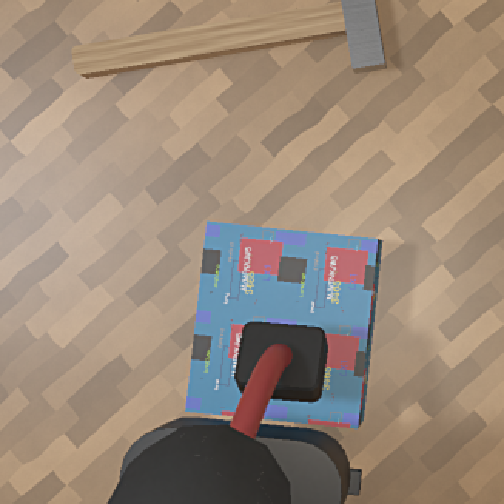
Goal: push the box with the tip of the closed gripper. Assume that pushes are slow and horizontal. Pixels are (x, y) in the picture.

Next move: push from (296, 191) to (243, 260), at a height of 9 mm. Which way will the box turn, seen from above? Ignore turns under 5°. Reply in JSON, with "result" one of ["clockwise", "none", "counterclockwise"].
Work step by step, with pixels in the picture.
In the picture, it goes mostly down.
The center of mass is at (287, 323).
The push's line passes left of the center of mass.
Pushing down, left of the center of mass, turns it counterclockwise.
Answer: {"result": "counterclockwise"}
